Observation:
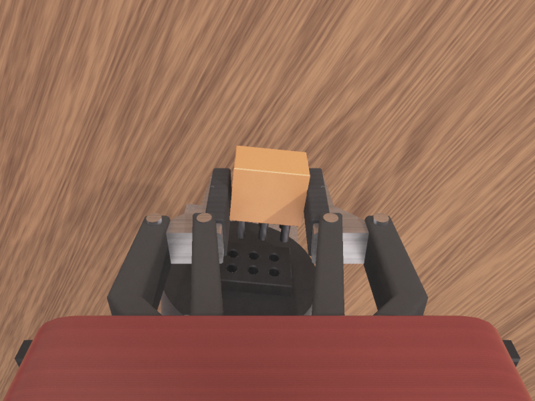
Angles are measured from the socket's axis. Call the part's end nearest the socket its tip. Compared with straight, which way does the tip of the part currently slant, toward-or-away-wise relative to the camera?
Toward the camera

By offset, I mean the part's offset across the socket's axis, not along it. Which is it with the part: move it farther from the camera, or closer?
Move it closer to the camera, 4 mm.

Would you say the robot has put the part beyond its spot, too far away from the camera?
Yes

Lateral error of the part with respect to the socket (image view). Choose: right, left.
Right

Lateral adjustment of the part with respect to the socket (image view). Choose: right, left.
Left

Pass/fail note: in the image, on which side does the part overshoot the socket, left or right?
Right
